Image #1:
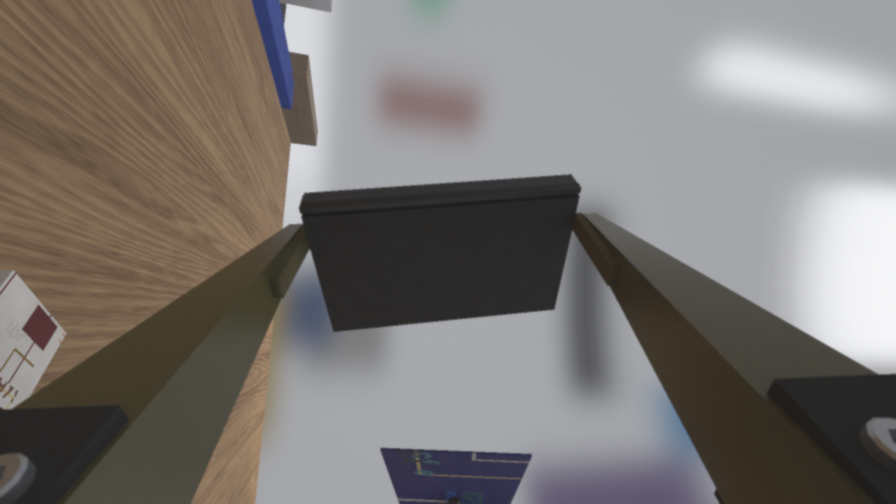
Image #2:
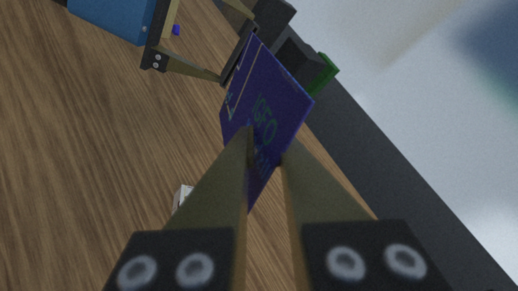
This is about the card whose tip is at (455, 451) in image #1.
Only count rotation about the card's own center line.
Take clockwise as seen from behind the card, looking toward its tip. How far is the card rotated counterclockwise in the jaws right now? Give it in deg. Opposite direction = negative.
-27.2
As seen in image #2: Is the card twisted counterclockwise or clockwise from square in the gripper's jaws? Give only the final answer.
Clockwise
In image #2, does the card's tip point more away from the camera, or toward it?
Away
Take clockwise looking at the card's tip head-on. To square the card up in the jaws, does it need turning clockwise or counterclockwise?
Clockwise
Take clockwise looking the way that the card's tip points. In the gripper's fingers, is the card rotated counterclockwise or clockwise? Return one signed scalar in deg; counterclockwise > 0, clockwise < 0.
-27.2
